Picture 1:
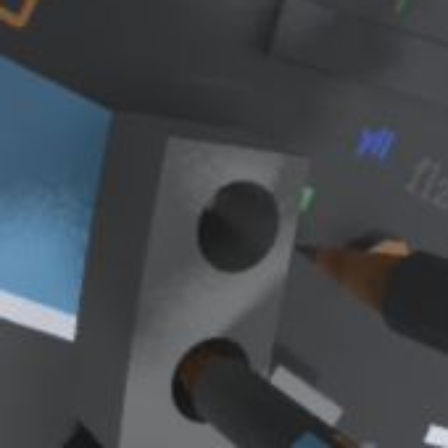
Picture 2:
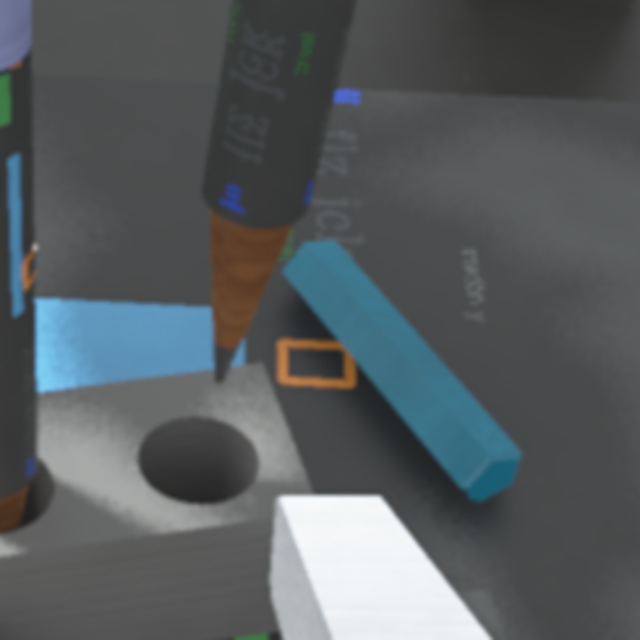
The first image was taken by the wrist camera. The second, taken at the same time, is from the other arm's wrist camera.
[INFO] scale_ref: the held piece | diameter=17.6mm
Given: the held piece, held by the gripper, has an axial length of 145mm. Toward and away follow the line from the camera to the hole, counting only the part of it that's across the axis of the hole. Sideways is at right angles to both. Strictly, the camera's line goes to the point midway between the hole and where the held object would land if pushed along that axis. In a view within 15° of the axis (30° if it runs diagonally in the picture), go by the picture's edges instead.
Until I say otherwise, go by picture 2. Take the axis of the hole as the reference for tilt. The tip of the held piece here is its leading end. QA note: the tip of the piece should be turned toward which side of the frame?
Right

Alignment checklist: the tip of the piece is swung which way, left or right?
left

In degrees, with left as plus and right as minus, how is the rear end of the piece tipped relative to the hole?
-3.8°

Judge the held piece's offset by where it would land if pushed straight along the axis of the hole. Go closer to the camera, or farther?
Farther.

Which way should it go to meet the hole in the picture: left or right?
Left

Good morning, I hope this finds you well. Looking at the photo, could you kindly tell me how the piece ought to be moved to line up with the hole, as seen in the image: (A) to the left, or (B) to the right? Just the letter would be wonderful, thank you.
A

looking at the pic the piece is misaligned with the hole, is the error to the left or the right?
to the right
